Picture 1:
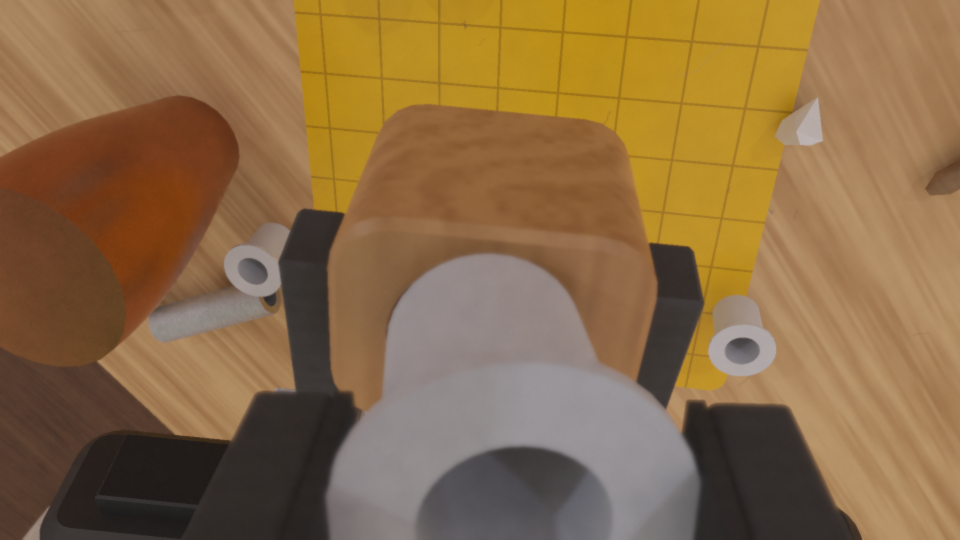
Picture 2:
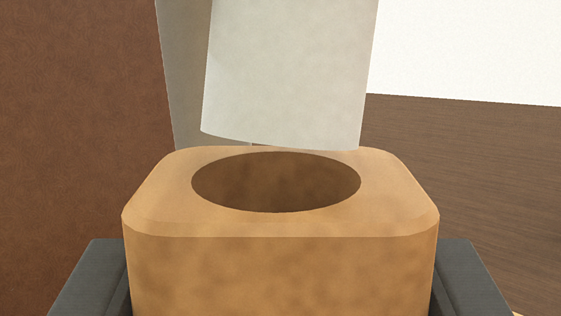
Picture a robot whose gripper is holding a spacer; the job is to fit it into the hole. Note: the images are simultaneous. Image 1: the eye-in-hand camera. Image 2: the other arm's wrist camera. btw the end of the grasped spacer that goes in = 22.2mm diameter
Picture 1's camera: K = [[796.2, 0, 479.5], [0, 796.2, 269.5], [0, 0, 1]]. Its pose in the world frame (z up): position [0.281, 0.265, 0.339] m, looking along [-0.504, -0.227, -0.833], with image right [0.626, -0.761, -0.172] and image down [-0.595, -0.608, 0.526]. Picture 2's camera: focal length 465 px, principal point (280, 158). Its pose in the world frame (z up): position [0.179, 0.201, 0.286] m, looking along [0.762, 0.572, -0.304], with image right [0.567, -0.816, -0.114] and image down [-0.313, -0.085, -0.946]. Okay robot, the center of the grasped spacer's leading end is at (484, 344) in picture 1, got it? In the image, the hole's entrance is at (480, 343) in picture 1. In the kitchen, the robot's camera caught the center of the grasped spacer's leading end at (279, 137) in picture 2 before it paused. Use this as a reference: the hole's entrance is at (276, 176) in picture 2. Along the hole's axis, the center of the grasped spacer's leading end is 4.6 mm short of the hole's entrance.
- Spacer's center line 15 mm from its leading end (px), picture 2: (292, 29)
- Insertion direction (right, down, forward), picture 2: [0.00, 0.95, 0.32]
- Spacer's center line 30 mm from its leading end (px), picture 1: (514, 526)
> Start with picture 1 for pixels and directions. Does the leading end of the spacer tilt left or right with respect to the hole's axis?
Left
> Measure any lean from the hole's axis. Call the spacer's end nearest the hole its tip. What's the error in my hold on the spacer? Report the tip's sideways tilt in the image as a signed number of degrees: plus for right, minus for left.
-7°
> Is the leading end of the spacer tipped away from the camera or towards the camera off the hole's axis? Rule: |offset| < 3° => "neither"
Away
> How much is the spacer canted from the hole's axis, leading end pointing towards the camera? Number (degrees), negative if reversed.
-11
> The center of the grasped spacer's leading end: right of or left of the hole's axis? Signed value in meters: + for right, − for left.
0.0005
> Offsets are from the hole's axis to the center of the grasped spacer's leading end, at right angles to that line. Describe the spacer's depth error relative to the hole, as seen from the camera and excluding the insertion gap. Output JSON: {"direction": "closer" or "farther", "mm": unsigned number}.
{"direction": "closer", "mm": 3.6}
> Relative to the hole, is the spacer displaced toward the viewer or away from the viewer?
Toward the viewer
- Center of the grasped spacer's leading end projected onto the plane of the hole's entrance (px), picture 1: (486, 320)
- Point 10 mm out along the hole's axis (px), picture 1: (475, 400)
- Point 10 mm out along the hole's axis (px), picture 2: (276, 105)
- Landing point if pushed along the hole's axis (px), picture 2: (279, 168)
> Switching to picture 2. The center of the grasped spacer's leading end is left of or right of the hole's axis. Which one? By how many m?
Right, 0.0005 m
